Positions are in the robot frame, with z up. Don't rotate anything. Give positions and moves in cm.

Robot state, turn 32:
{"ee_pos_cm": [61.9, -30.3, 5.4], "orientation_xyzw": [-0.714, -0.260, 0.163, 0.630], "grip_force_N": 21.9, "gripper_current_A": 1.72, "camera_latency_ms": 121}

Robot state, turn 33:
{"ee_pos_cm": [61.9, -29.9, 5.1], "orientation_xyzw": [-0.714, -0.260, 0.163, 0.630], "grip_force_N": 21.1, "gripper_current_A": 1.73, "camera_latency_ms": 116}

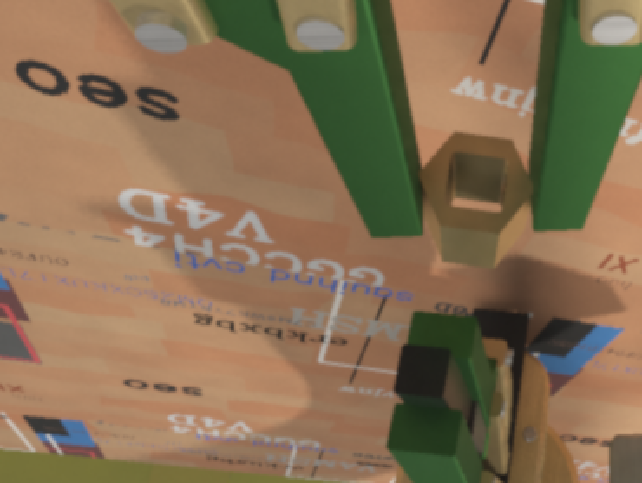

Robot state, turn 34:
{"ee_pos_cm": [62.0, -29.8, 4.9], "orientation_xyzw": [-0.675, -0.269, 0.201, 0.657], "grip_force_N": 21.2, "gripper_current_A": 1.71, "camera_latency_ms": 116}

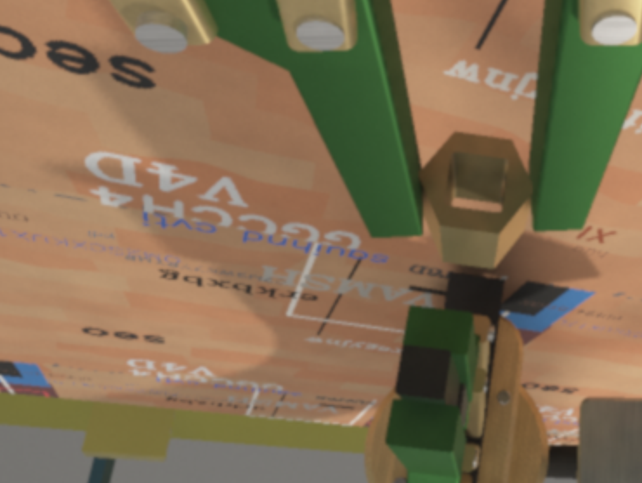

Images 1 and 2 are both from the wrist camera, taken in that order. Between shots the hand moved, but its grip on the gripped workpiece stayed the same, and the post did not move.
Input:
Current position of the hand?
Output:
[62.0, -29.8, 4.9]
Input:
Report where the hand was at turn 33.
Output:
[61.9, -29.9, 5.1]
